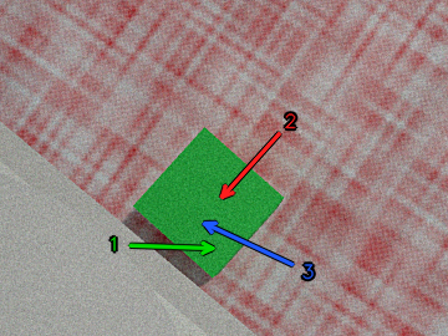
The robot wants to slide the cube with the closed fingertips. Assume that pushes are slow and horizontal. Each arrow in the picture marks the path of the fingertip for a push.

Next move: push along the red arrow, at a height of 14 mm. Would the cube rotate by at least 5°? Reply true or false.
false
